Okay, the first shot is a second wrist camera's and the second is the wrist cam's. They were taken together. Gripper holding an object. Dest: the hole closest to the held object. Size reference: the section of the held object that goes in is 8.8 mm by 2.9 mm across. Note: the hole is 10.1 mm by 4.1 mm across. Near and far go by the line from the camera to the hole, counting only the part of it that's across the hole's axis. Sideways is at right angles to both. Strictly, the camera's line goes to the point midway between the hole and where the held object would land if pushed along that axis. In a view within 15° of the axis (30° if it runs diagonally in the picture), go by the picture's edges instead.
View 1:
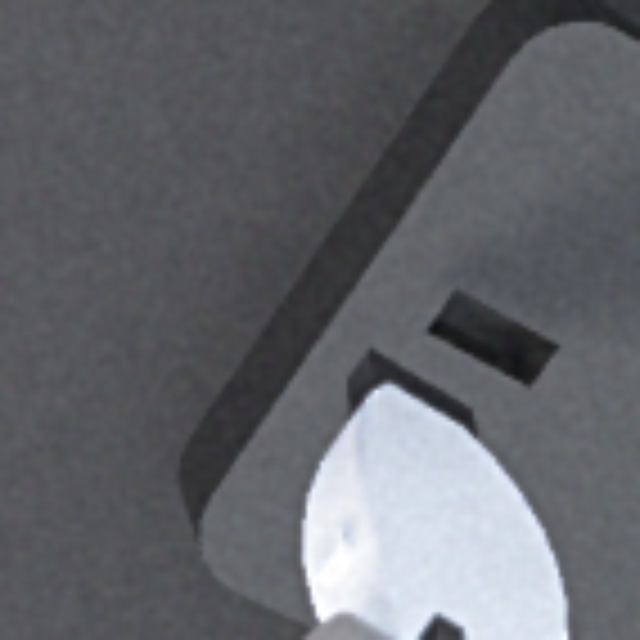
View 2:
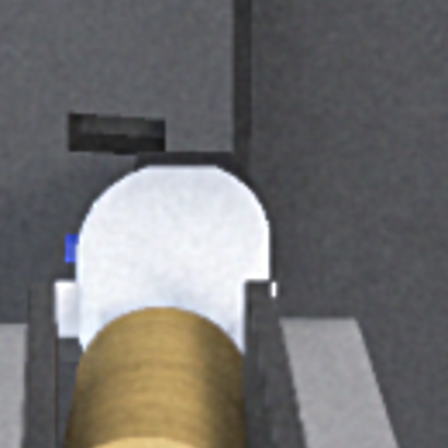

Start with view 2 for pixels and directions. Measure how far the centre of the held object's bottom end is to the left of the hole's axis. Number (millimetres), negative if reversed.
-10.0

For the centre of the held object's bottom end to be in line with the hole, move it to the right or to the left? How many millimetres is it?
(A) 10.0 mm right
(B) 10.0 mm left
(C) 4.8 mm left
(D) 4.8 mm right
B

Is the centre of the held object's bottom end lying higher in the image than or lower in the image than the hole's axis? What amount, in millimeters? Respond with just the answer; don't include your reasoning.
higher, 3.0 mm

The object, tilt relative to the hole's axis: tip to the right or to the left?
left

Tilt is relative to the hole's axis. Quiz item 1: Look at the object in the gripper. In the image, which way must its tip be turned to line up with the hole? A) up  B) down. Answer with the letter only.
A

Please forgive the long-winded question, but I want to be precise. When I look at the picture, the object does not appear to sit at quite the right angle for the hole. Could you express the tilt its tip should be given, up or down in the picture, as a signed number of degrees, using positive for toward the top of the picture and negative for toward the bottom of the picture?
+4°
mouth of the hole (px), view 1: (493, 338)
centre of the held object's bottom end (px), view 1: (409, 392)
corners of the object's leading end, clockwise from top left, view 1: (370, 347), (469, 407), (447, 436), (349, 377)
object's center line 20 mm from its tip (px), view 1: (426, 513)
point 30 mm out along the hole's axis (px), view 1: (608, 521)
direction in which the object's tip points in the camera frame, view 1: [-0.07, -0.31, 0.95]
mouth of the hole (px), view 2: (116, 135)
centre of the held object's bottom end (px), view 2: (184, 165)
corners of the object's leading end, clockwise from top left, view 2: (139, 150), (229, 152), (229, 180), (139, 178)
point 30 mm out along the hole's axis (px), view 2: (36, 252)
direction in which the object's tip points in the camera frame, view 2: [0.05, -0.18, 0.98]
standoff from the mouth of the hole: 14.2 mm
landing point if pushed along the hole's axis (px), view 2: (214, 114)
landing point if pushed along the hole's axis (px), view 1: (365, 312)

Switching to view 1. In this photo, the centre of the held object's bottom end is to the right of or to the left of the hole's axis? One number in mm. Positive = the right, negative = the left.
-7.3

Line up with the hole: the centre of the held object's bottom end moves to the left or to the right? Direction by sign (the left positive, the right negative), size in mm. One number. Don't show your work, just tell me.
-7.3
